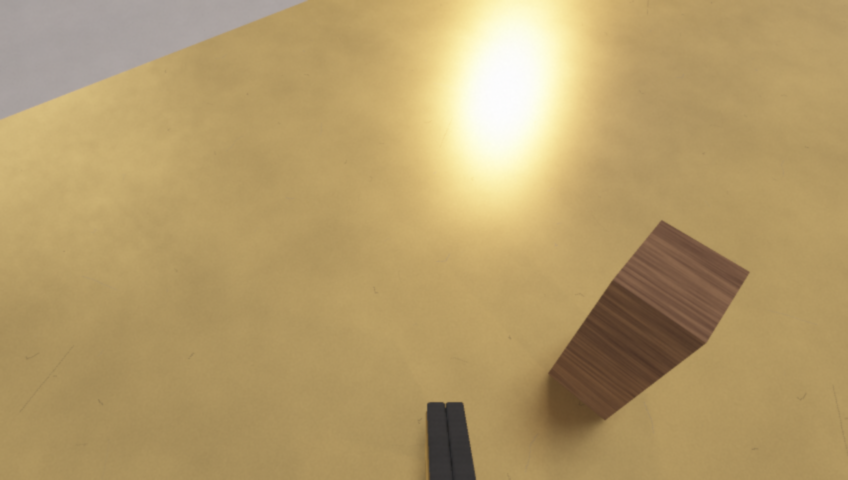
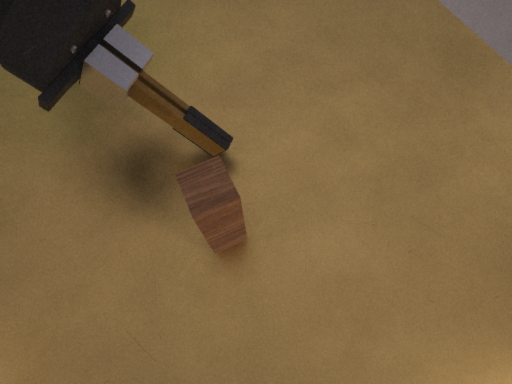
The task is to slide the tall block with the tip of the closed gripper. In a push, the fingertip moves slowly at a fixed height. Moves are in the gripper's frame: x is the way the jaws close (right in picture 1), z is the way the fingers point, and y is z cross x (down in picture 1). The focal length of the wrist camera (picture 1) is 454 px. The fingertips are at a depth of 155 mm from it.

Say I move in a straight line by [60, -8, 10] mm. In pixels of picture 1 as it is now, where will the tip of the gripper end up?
[610, 392]

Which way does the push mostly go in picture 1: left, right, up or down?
right

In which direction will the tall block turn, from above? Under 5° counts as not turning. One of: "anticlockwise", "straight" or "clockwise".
anticlockwise
